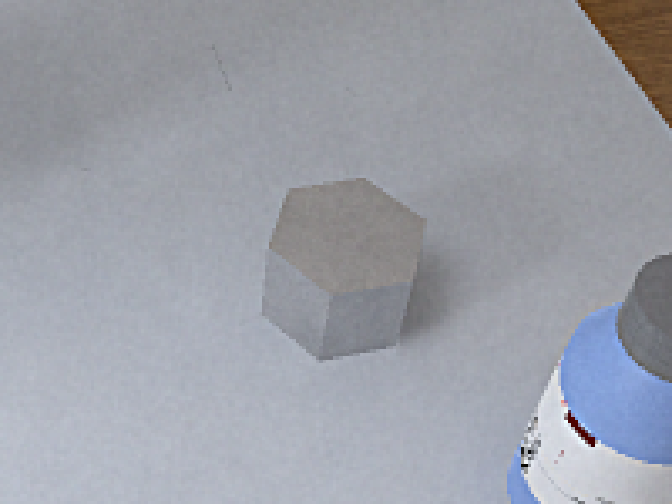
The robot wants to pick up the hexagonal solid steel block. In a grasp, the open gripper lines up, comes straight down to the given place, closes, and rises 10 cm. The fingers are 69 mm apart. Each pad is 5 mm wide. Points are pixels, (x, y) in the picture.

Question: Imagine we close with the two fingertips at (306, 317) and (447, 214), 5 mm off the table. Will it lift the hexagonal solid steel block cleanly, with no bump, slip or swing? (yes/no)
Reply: no
